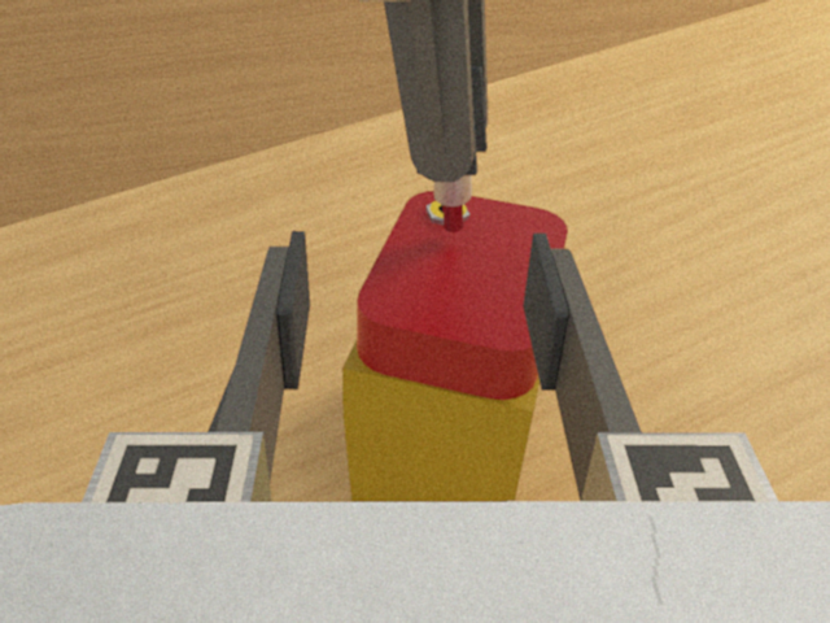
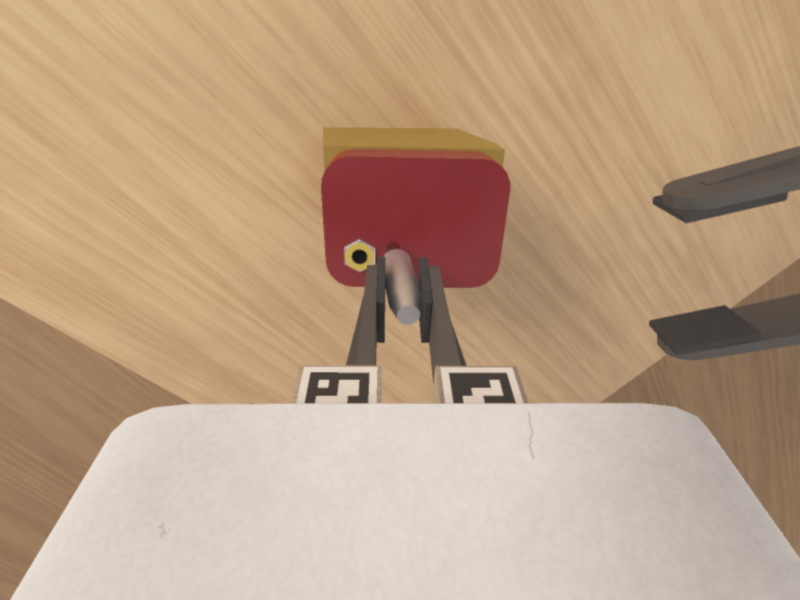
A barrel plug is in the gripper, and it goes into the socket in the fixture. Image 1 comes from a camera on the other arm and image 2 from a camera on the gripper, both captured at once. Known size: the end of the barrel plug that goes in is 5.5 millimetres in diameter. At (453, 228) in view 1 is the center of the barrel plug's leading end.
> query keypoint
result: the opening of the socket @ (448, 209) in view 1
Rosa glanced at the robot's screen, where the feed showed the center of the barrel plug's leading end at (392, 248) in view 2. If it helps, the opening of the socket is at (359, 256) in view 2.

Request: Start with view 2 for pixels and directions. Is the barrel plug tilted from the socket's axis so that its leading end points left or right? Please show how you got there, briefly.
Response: Leading end at (392, 248)
30 mm back along its center line: (403, 292)
If it were straight, that would be at (394, 285)
The difference has a component of 9.7 px right
At about 3.42 px/mm, that's 9.7 / 3.42 = 2.8 mm
Its tail end leans asin(2.8 / 30) = 5° that way, so its leading end points left
=> Left

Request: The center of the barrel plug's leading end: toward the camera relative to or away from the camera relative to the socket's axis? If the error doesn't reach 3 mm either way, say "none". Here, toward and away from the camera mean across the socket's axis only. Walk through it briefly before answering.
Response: View 2: leading end at (392, 248), socket at (359, 256)
View 1: leading end at (453, 228), socket at (448, 209)
Let g be the gap along the axis, d the offset away from view 2's camera, and s the offset to the right in view 2
s ≈ 11.6 mm
In view 2 it looks -4.9 mm out along the axis: 0.38 g + 0.92 d - 0.09 s = -4.9
In view 1 it looks -5.1 mm out along the axis: 0.84 g + 0.13 d - 0.52 s = -5.1
Solving: g = 1.9 mm, d = -5.0 mm
=> Toward

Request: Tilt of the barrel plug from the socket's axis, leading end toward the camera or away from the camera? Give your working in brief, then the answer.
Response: Leading end at (392, 248)
30 mm back along its center line: (403, 292)
If it were straight, that would be at (394, 285)
The difference has a component of 6.6 px away from the camera
At about 3.08 px/mm, that's 6.6 / 3.08 = 2.1 mm
Its tail end leans asin(2.1 / 30) = 4° that way, so its leading end points toward the camera
=> Toward

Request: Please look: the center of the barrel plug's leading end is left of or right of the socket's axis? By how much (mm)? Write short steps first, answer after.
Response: Leading end at (392, 248), socket at (359, 256)
Gap along the axis ≈ 1.8 mm
Pushed straight in, it lands at (392, 246)
Its miss has a component of 32.4 px right
Scale that way ≈ 2.79 px/mm
Offset = 32.4 / 2.79 = 11.6 mm
=> Right, 11.6 mm

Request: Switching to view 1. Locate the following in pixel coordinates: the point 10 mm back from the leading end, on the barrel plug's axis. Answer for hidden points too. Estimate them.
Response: (452, 198)

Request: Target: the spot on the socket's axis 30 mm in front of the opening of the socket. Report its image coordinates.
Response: (456, 111)

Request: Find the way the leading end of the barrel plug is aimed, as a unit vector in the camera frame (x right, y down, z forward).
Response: [0.05, 0.72, 0.69]

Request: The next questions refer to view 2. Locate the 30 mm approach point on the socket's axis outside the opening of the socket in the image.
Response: (353, 294)

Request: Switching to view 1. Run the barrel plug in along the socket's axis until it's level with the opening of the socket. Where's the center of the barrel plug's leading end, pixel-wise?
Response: (452, 234)

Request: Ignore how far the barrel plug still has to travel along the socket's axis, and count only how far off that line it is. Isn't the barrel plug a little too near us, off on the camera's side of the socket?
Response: Yes
